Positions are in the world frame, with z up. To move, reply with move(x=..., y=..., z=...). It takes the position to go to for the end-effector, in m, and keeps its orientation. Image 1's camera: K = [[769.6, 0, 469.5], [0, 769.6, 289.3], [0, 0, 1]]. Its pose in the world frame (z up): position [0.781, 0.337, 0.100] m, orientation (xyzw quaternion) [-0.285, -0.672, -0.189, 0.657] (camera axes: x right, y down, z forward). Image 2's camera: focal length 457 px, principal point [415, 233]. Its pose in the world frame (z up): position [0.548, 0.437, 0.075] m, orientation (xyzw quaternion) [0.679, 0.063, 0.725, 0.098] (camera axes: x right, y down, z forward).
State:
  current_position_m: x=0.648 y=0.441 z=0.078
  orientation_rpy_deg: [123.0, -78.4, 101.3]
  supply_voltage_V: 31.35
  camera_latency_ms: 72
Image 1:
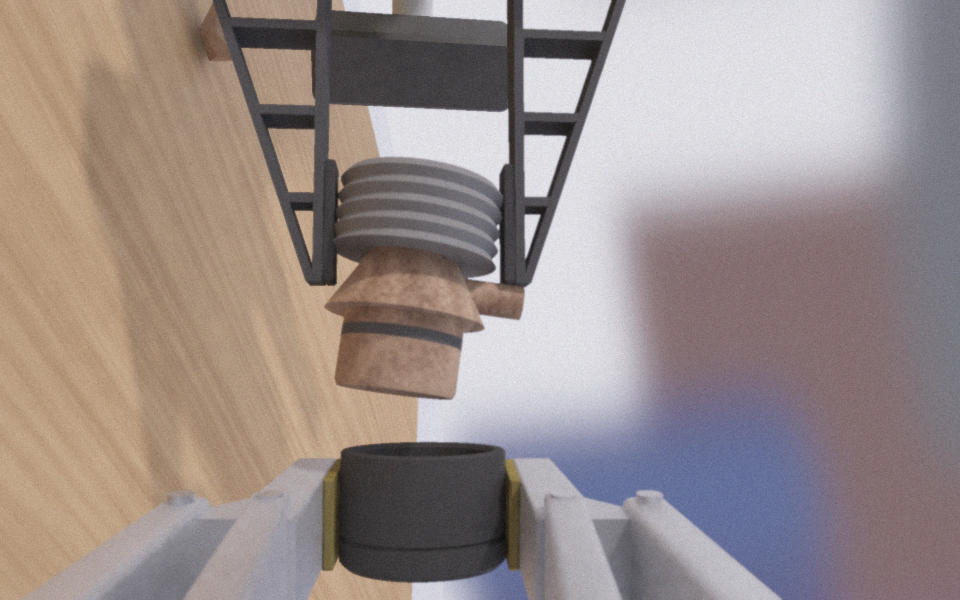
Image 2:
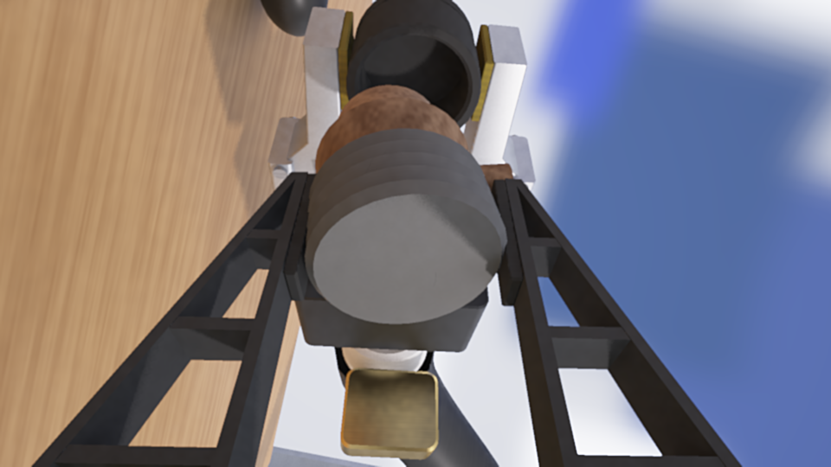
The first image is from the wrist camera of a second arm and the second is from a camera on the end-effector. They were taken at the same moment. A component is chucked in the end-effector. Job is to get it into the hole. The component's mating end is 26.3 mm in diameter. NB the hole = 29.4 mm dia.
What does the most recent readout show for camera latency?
72 ms
